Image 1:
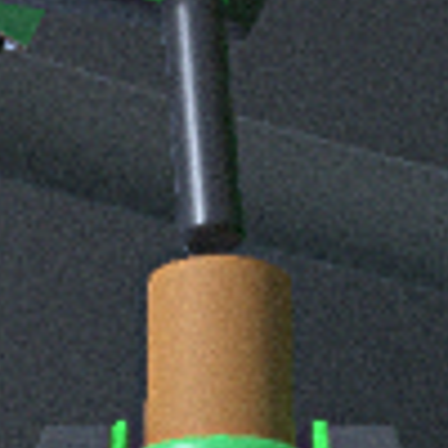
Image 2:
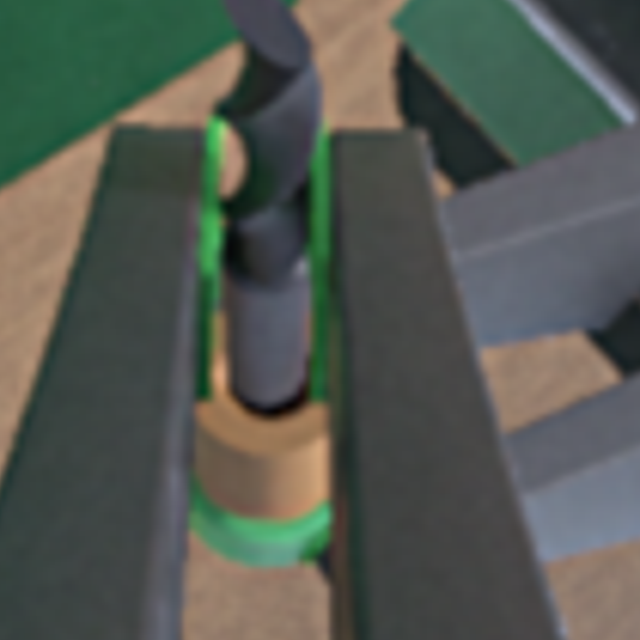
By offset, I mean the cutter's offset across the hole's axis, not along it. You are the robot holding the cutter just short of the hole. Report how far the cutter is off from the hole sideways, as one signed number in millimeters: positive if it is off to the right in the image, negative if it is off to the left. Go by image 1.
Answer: -0.6 mm
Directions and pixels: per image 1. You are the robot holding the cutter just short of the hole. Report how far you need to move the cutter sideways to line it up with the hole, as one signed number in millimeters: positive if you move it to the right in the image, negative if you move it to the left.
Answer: +0.6 mm
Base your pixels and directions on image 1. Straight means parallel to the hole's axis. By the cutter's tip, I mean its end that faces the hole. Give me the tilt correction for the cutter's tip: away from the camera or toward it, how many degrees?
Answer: Away from the camera, 4°
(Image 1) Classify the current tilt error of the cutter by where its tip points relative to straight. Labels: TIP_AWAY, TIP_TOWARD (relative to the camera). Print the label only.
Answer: TIP_TOWARD
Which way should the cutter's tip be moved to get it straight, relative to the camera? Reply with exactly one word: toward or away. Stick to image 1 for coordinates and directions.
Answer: away
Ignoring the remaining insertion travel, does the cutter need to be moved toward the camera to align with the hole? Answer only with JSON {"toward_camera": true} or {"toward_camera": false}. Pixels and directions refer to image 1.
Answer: {"toward_camera": true}
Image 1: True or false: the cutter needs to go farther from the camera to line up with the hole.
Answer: False
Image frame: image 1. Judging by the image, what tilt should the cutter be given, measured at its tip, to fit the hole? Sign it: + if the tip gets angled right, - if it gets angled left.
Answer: -4°
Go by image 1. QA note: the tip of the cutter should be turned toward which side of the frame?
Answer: Left
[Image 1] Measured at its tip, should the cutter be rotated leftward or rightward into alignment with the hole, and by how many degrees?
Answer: Leftward, 4°
